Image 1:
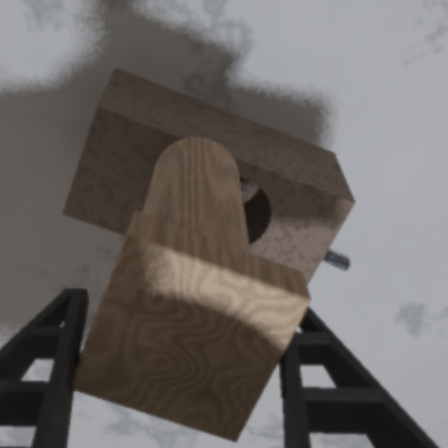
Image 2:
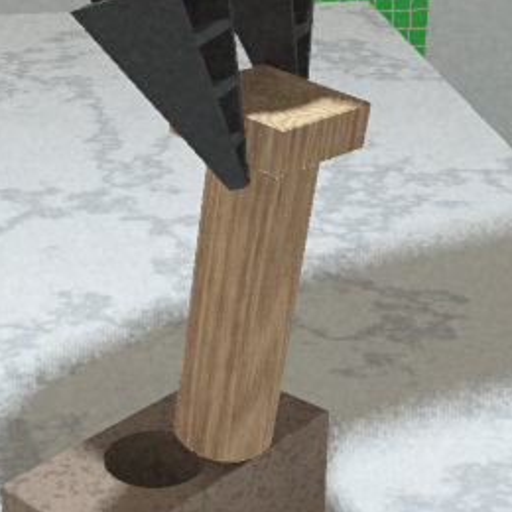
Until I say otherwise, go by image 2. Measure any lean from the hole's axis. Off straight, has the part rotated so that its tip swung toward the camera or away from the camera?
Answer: Away from the camera

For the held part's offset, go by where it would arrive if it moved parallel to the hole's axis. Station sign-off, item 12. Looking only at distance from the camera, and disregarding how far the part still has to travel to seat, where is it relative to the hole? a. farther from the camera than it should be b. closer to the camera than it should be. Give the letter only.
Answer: a

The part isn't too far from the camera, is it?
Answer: Yes, it is.

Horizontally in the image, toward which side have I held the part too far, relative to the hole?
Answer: The right.

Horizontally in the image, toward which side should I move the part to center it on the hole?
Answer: The left.

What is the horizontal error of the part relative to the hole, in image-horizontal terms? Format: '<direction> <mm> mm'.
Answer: right 21.3 mm

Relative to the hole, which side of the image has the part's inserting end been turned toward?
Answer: Left
